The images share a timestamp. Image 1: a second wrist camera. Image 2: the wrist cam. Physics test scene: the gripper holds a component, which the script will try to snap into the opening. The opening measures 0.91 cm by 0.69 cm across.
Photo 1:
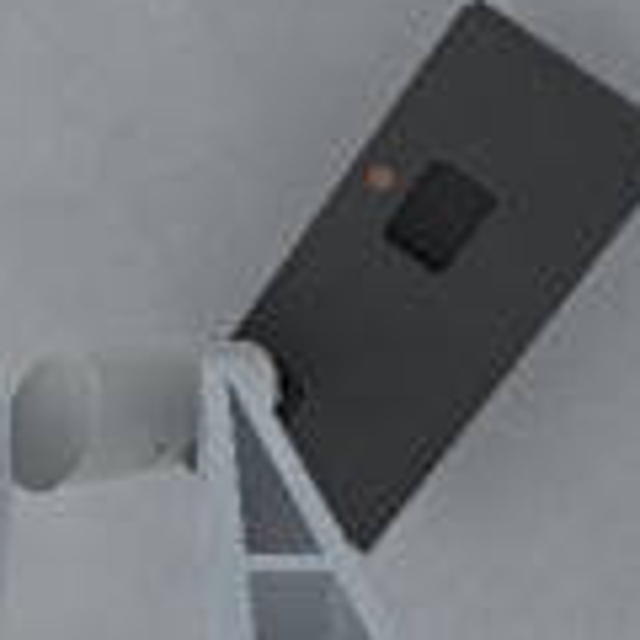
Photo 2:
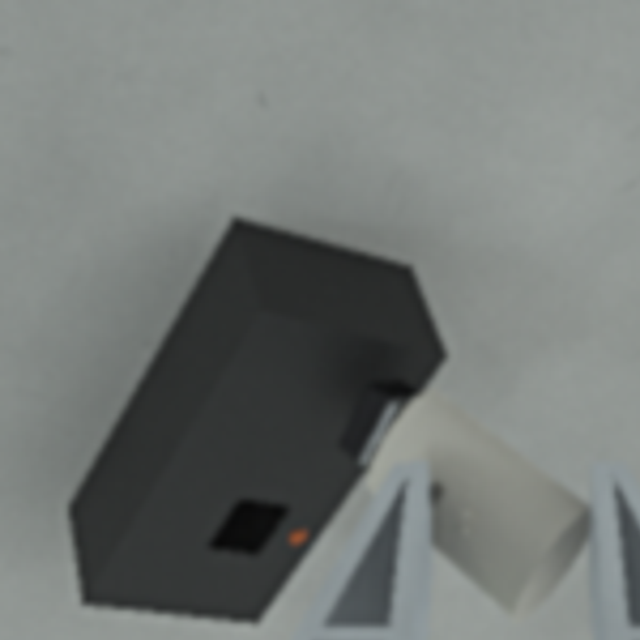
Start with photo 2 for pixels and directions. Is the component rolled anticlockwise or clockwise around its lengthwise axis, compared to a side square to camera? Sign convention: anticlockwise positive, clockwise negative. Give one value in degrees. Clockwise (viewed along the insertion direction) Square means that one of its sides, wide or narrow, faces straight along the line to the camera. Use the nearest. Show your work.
Across its tip, its midline runs from (353, 441) to (385, 381)
Square to the camera, that would run from (345, 440) to (393, 383)
So it's rolled about 26° anticlockwise
Final answer: 26
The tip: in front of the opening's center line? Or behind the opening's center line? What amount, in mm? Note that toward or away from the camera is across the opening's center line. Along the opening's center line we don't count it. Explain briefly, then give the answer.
Photo 2: tip at (369, 411), opening at (249, 528)
Photo 1: tip at (267, 400), opening at (437, 217)
Let g be the gap along the axis, d the offset away from photo 2's camera, and s the offset to the right in photo 2
s ≈ 16.7 mm
In photo 2 it looks -9.1 mm out along the axis: 0.78 g + 0.62 d - 0.04 s = -9.1
In photo 1 it looks 23.7 mm out along the axis: 0.21 g - 0.74 d + 0.63 s = 23.7
Solving: g = 2.7 mm, d = -17.0 mm
Final answer: 17.0 mm in front
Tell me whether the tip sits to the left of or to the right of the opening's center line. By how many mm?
16.7 mm right
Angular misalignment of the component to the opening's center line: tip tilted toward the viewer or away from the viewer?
Toward
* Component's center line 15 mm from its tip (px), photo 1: (155, 411)
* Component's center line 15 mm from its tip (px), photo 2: (467, 493)
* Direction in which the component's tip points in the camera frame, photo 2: [-0.73, -0.57, 0.37]
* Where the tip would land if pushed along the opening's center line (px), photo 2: (363, 394)
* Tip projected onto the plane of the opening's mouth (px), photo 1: (273, 393)
